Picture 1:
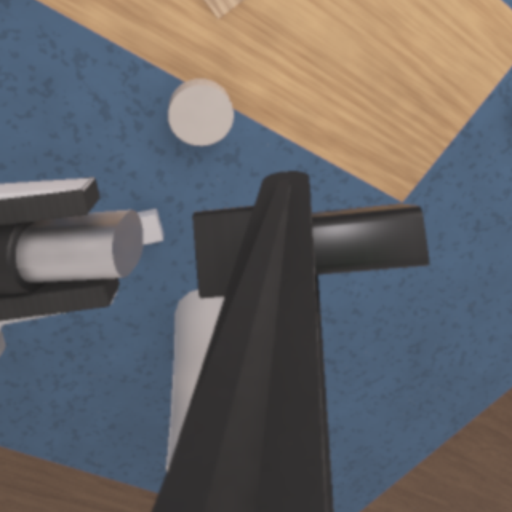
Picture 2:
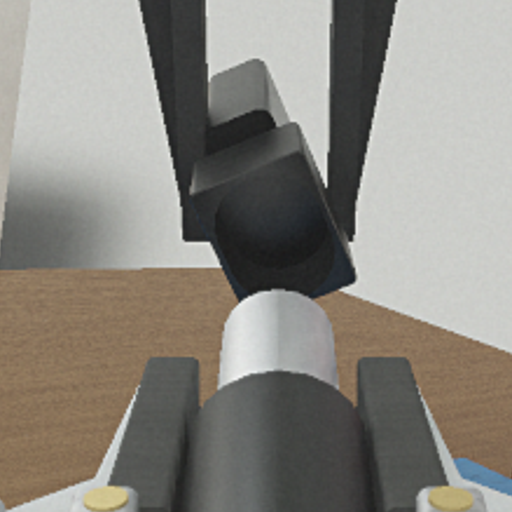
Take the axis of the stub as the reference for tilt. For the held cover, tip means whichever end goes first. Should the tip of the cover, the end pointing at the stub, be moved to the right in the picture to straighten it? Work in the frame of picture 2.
No
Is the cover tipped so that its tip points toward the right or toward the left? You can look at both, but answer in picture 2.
Its tip points toward the right.
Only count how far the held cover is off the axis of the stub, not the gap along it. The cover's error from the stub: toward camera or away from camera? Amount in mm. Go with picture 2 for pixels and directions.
Toward camera, 8.0 mm.
